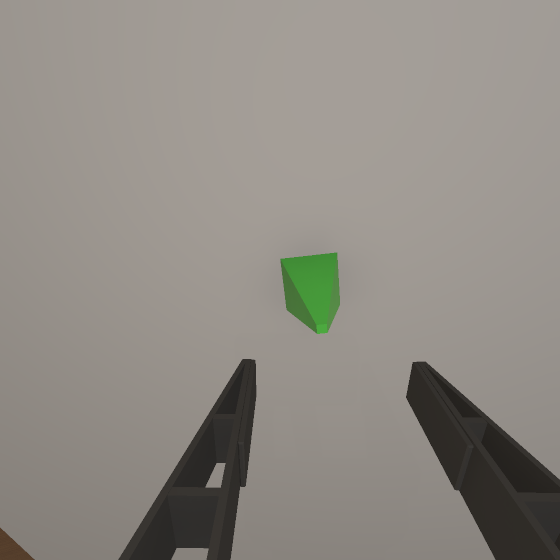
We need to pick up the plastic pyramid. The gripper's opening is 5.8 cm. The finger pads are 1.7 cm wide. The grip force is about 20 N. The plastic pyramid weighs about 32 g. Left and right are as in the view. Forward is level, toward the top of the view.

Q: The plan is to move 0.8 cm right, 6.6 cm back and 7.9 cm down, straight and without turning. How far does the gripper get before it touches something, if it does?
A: All the way

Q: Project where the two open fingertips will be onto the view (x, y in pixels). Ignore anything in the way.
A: (278, 381) and (362, 382)

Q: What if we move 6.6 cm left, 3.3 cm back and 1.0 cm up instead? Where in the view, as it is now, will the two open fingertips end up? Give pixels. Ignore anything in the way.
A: (88, 463) and (236, 465)

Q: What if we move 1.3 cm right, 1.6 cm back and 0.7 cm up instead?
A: (290, 425) and (444, 427)

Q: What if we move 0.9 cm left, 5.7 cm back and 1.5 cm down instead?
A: (243, 452) and (361, 454)

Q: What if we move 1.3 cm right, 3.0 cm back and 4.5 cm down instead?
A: (287, 370) and (393, 371)
